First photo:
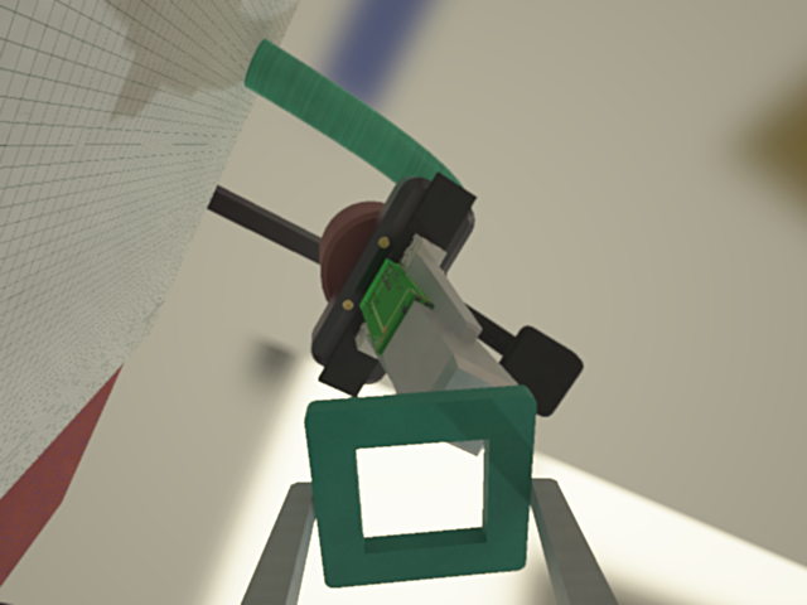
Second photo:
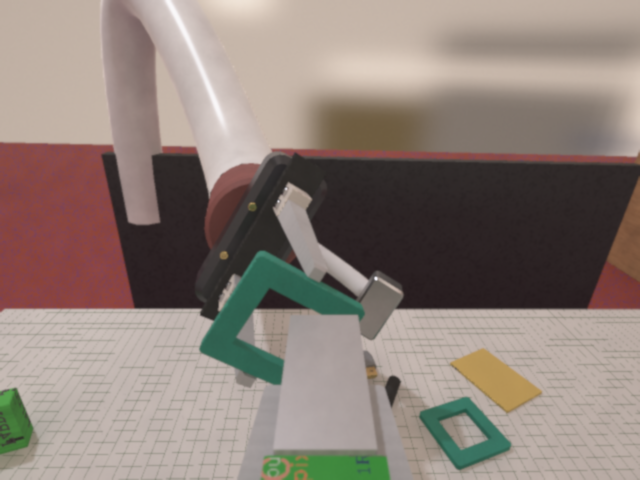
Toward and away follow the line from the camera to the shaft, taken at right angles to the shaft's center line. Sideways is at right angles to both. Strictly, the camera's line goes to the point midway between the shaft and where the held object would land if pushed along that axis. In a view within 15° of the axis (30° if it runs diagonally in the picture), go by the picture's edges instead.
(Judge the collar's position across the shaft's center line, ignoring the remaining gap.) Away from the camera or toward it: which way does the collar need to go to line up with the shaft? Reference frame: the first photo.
toward
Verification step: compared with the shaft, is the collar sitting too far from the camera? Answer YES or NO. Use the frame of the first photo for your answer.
YES
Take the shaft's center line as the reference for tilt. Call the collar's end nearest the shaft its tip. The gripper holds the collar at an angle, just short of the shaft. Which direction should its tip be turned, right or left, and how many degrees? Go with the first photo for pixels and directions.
Left, 6.5 degrees
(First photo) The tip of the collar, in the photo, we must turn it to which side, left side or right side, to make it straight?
left
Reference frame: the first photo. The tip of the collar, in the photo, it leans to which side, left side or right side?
right
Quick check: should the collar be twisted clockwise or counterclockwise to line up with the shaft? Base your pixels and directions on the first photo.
clockwise
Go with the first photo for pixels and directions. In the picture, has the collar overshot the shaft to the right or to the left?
It has overshot to the left.
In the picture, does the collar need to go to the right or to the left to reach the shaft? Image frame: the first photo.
It needs to go to the right.
